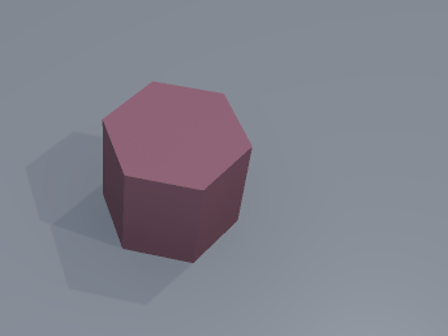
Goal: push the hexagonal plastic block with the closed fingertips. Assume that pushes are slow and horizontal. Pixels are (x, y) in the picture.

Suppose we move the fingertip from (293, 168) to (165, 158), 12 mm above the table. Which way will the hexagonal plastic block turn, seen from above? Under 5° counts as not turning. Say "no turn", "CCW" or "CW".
CCW
